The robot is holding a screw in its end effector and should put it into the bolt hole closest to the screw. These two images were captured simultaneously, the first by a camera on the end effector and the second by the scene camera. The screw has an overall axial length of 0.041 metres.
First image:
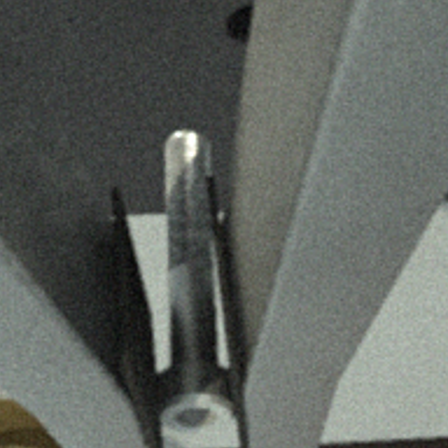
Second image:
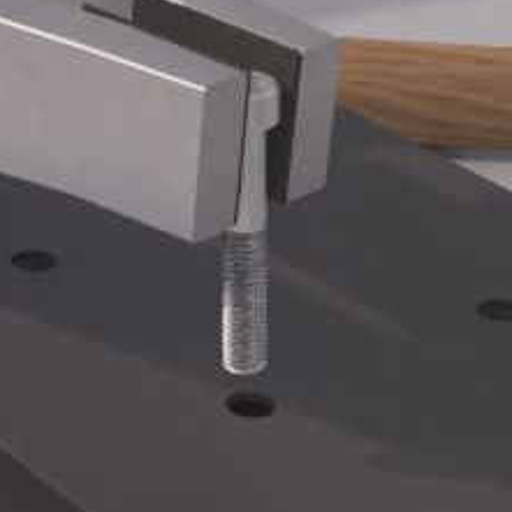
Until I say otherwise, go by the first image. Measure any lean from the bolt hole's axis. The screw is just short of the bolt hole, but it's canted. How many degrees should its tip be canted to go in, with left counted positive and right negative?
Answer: +3°

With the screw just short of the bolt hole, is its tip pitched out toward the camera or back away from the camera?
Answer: Back away from the camera

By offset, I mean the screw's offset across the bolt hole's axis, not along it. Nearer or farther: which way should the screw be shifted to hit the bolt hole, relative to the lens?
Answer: Nearer

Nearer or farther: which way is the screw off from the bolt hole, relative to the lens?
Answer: Farther

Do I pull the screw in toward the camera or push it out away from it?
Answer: Pull it in toward the camera, 6.3 mm.

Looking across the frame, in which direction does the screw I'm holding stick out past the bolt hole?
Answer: To the left.

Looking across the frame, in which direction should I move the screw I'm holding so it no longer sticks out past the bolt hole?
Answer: To the right.

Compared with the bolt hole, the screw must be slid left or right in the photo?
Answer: Right
